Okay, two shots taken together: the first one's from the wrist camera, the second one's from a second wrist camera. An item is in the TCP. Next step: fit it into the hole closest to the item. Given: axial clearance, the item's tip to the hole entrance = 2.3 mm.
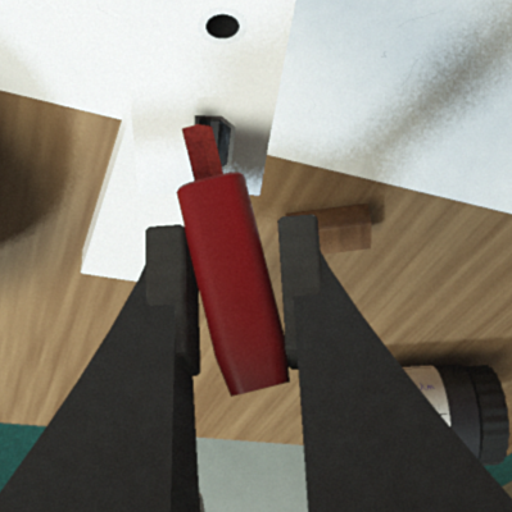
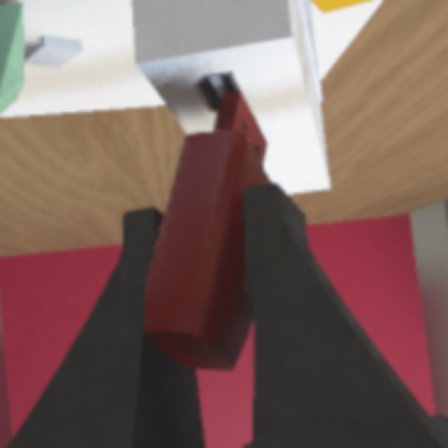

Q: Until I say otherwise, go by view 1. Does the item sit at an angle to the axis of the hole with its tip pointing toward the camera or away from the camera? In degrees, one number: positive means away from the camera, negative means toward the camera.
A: -17

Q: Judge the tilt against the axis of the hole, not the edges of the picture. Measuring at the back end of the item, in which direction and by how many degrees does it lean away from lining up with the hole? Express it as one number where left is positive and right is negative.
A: -12°

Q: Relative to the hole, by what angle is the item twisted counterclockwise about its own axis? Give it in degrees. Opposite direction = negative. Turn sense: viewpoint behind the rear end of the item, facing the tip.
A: 10

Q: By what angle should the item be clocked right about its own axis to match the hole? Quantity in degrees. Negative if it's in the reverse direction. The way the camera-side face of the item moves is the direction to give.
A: 10

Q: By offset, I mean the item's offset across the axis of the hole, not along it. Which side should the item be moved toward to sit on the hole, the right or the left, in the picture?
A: right

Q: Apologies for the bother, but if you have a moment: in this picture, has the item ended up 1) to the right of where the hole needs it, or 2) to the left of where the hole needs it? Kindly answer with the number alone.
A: 2

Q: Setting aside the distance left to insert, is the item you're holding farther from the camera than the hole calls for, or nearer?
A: Nearer

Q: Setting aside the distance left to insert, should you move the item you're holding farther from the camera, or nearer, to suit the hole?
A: Farther
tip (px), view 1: [200, 139]
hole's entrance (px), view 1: [213, 146]
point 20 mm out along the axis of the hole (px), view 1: [217, 252]
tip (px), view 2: [243, 117]
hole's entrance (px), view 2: [221, 95]
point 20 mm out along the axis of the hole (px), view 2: [231, 217]
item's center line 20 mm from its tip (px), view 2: [219, 224]
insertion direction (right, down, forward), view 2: [-0.09, -0.98, 0.19]
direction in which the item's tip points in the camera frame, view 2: [0.18, -0.89, 0.41]
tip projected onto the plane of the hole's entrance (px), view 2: [241, 104]
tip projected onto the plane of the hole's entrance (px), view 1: [200, 127]
